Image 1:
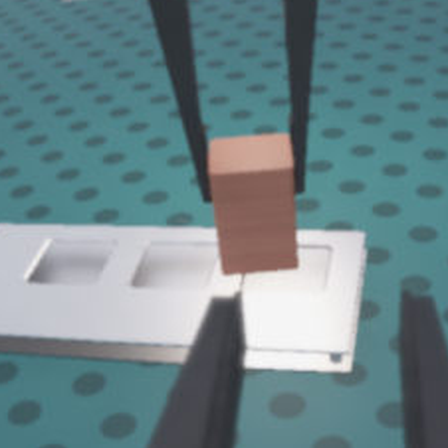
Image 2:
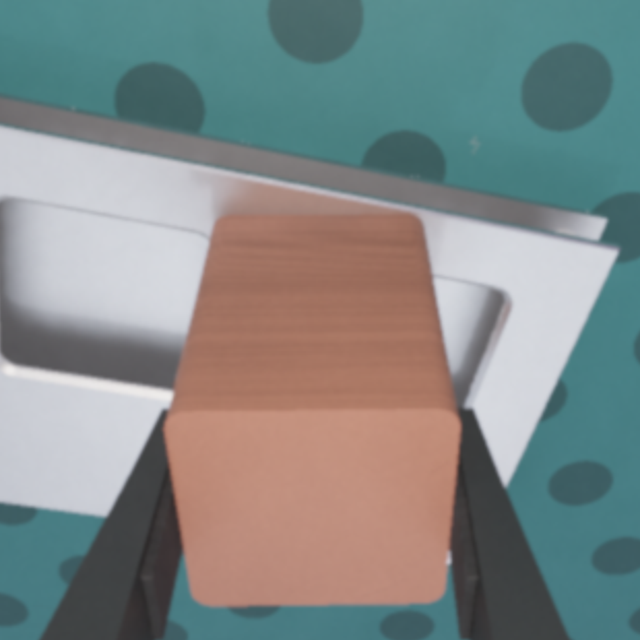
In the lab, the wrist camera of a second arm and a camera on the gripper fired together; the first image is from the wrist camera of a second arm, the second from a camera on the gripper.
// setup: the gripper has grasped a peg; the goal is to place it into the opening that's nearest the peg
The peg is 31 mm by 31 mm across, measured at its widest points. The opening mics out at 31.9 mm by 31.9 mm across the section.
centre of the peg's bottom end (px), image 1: (258,252)
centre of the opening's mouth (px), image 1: (286,267)
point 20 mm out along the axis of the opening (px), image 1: (283,225)
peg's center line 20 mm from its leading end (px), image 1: (255,209)
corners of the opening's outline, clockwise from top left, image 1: (254,243), (331,245), (322,292), (239,290)
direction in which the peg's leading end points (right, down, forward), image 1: [0.02, 0.84, 0.54]
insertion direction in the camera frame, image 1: [0.03, 0.82, 0.57]
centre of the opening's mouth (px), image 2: (387,356)
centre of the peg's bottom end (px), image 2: (320,305)
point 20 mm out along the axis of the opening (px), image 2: (392,441)
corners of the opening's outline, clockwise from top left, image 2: (309,256), (511,294), (452,440), (274,412)
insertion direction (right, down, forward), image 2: [-0.01, -0.63, 0.78]
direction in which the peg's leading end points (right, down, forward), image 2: [-0.02, -0.59, 0.80]
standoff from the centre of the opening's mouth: 1.0 mm
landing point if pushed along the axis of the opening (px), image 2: (320,302)
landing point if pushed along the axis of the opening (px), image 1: (259,254)

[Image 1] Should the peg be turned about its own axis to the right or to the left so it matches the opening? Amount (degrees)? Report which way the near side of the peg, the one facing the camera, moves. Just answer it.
12° left

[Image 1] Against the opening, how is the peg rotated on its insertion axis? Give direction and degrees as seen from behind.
Anticlockwise 12°

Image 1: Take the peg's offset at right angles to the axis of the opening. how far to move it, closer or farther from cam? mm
closer, 10.8 mm

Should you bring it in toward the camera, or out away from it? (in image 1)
In toward the camera

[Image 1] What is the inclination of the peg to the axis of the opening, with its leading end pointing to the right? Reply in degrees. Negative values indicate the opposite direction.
-1

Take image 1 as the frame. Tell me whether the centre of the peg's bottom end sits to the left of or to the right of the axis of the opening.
left

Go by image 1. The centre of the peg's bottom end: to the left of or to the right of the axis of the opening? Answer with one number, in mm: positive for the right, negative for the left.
-10.6

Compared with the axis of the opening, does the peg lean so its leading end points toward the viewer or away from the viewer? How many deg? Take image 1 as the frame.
3° toward

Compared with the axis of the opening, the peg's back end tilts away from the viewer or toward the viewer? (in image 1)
away
